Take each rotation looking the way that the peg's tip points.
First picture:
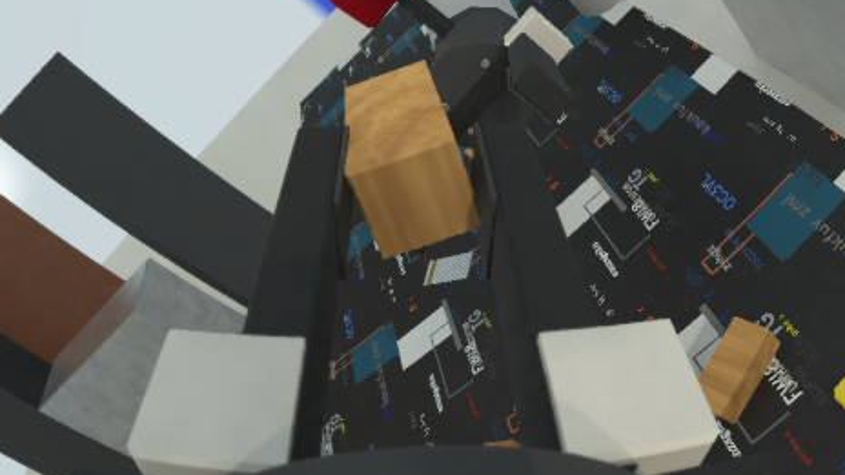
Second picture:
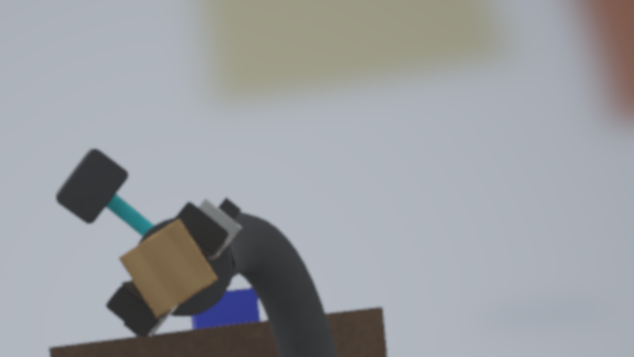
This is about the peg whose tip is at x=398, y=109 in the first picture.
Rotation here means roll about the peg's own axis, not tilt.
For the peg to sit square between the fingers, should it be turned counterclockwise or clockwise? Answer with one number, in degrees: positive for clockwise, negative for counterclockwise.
18

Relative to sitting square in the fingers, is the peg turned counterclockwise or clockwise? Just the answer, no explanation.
Counterclockwise
